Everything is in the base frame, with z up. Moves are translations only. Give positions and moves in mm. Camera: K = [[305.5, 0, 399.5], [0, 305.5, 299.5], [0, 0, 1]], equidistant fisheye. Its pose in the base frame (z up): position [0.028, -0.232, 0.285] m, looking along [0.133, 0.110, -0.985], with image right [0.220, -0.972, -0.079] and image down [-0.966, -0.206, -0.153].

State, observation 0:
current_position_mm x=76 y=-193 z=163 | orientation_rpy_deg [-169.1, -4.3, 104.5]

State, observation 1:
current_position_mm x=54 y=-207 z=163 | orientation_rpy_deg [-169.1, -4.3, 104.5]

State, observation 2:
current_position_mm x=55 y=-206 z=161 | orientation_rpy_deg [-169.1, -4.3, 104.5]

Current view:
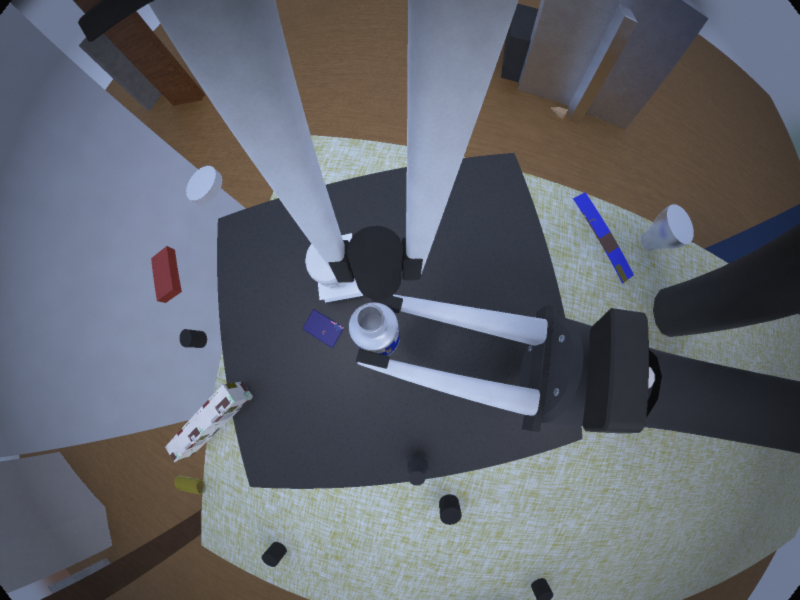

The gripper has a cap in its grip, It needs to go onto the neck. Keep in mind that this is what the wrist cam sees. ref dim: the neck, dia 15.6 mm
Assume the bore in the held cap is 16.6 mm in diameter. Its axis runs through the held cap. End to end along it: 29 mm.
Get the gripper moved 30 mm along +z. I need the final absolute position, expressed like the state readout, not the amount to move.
x=55 y=-206 z=191
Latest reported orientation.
[-169.1, -4.3, 104.5]
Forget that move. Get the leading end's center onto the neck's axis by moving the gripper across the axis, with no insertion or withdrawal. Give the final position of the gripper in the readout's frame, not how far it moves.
x=44 y=-201 z=163
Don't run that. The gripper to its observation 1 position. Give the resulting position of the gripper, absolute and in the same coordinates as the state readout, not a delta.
x=54 y=-207 z=163
